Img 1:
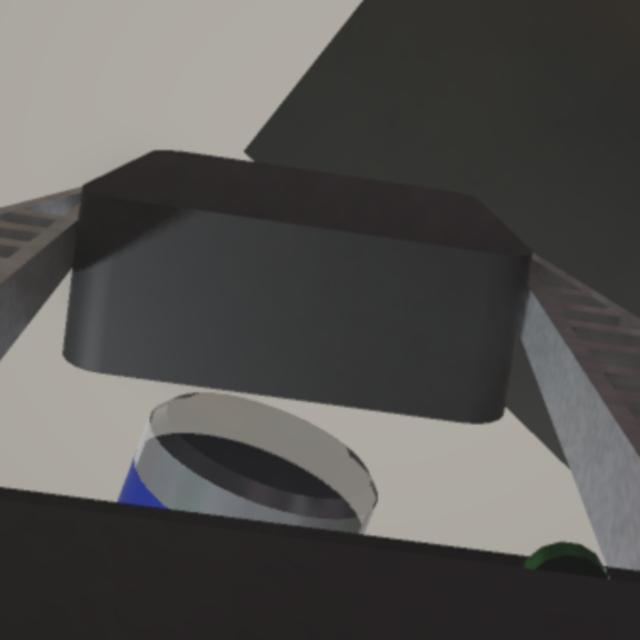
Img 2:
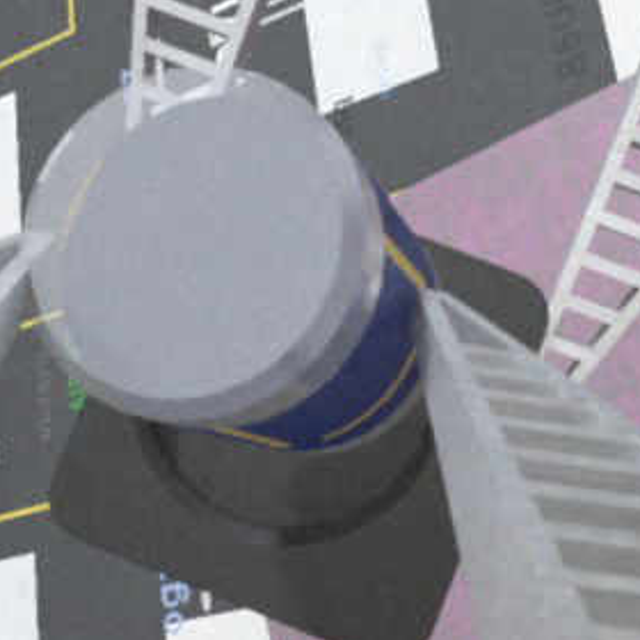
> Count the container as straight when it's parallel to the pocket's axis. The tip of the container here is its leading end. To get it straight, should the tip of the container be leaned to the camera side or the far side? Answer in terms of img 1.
Lean it 3° to the camera side.
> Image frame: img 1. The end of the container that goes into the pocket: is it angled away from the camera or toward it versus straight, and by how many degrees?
Away from the camera, 3°
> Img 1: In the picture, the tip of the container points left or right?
right
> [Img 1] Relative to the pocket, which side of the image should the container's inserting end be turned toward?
Left
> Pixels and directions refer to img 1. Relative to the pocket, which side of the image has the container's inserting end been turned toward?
Right
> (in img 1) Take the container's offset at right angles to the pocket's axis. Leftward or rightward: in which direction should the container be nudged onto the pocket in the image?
Leftward
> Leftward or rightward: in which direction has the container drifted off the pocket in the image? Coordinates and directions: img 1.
Rightward
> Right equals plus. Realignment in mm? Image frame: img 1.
-1.7 mm
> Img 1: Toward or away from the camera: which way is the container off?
Toward the camera
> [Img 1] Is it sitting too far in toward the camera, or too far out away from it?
Too far in toward the camera
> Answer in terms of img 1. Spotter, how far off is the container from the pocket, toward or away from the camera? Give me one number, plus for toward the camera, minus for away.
+10.6 mm
